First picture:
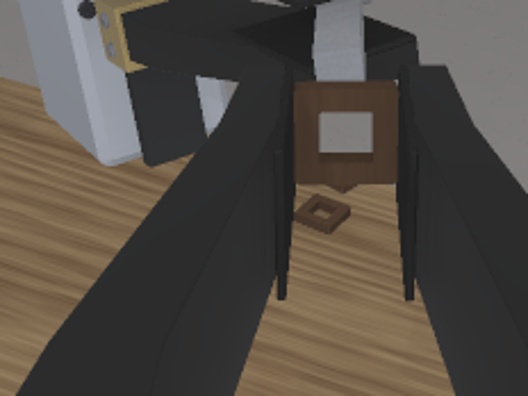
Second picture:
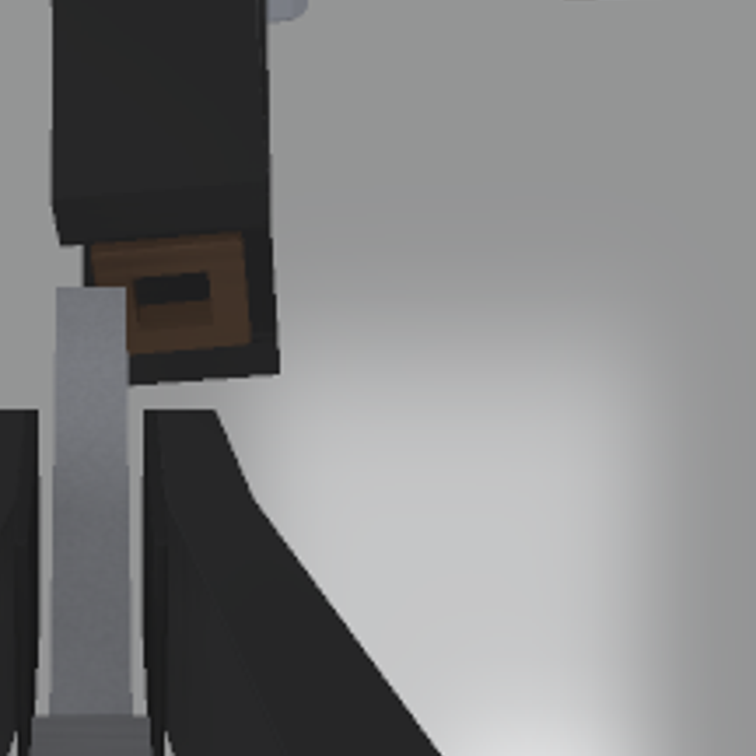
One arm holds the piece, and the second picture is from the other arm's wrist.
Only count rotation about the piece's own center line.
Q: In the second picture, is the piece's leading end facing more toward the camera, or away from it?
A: Toward
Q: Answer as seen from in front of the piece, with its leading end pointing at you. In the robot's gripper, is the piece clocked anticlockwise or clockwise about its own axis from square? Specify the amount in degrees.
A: 0°
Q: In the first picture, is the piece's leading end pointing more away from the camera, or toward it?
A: Away
